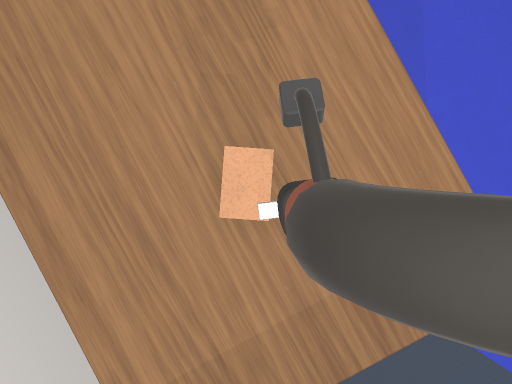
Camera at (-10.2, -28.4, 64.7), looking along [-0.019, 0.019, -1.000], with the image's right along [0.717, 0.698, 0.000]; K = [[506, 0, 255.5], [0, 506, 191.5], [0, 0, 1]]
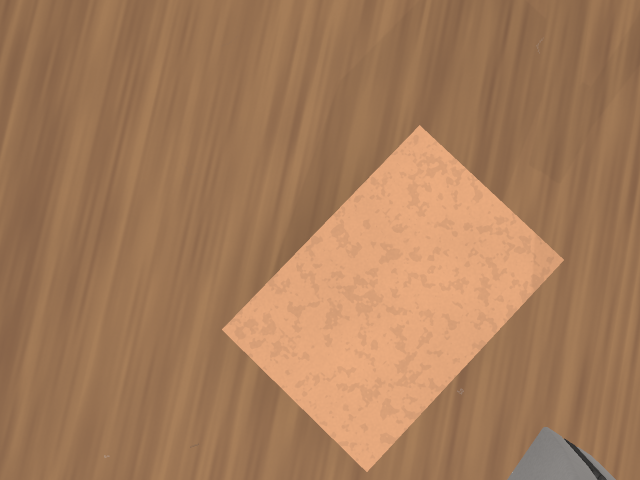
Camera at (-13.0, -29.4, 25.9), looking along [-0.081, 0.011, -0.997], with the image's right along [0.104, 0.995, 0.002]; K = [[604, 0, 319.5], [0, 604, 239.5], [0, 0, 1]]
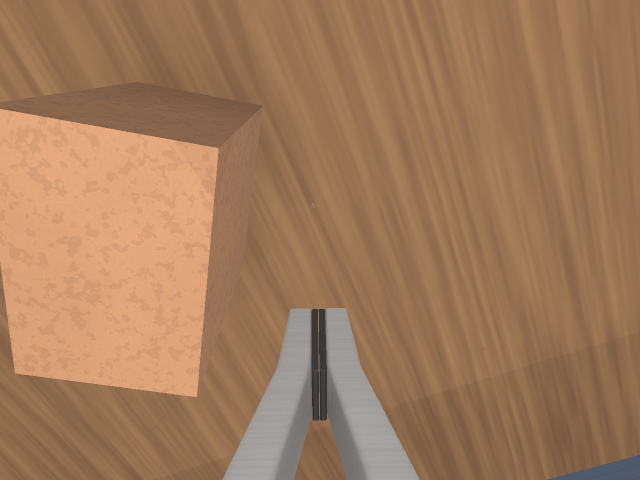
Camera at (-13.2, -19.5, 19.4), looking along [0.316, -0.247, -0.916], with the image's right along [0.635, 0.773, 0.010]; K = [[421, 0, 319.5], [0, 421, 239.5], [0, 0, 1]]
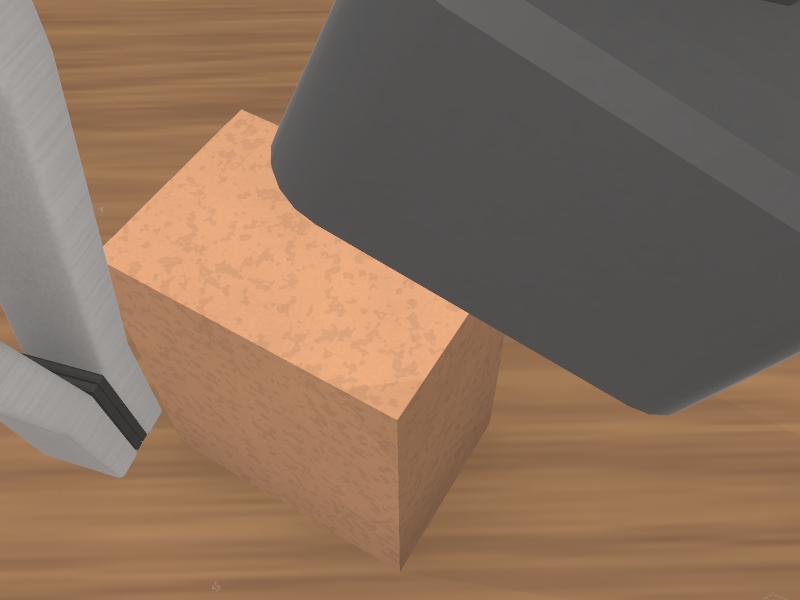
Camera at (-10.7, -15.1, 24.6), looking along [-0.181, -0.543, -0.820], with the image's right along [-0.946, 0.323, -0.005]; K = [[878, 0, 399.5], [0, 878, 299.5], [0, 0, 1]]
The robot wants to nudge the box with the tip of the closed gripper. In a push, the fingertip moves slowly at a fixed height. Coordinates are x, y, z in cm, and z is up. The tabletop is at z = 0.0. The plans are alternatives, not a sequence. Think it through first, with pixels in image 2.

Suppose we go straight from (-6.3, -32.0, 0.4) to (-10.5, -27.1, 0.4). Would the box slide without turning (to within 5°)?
Center of mass: (377, 293)
Path: (272, 459) to (380, 344)
Looking along the push, its line passes 1.9 cm right of the center of mass.
Pushing on the right turns it counterclockwise.
Answer: No.

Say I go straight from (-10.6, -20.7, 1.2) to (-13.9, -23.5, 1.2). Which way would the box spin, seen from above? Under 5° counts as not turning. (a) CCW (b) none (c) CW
Center of mass: (377, 293)
Path: (539, 326) to (461, 253)
Looking along the push, its line passes 3.8 cm right of the center of mass.
Pushing on the right turns it counterclockwise.
Answer: a
